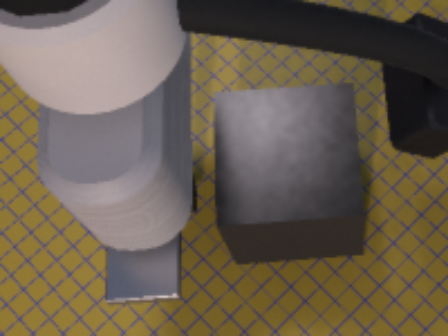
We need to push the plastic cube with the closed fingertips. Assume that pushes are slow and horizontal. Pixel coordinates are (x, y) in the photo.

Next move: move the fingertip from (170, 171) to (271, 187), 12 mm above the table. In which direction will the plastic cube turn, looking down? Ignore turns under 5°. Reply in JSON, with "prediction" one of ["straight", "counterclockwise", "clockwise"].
{"prediction": "straight"}

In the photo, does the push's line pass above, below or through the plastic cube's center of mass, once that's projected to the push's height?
Through it

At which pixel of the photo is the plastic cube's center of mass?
(292, 177)

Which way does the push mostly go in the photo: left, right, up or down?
right
